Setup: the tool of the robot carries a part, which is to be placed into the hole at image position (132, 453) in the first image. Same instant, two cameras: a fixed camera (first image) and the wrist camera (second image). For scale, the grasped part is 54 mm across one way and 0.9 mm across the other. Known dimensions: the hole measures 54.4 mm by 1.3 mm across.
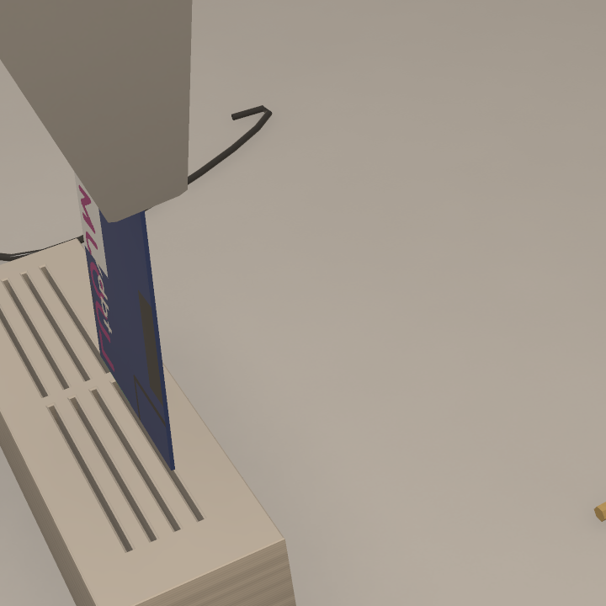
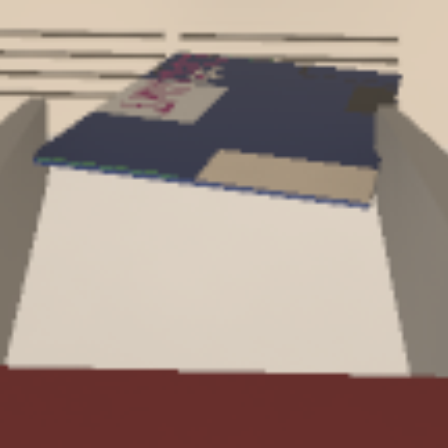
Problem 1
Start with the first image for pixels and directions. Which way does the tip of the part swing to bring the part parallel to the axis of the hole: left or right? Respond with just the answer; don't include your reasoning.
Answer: right
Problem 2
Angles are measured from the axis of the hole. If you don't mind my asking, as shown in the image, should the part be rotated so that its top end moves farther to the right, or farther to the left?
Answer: Its top end should move 5° farther to the left.
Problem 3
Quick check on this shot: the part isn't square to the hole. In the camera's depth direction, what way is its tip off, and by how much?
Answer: Toward the camera, 8°
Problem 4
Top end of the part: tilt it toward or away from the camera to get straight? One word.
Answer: toward
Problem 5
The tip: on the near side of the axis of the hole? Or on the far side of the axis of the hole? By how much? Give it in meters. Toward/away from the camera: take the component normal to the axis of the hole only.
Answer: far side, 0.0004 m
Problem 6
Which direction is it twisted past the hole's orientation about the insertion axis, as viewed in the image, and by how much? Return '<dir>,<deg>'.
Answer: clockwise,3
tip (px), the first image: [135, 409]
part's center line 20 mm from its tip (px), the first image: [124, 329]
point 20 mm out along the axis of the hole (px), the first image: [115, 386]
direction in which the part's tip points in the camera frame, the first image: [0.05, 0.89, 0.45]
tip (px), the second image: [286, 64]
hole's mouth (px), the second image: [287, 59]
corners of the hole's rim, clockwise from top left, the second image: [184, 54], [393, 58], [393, 64], [184, 59]
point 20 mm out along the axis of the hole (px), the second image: [284, 87]
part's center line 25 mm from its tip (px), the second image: [266, 88]
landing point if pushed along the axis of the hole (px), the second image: [288, 48]
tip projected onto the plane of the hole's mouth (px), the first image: [144, 449]
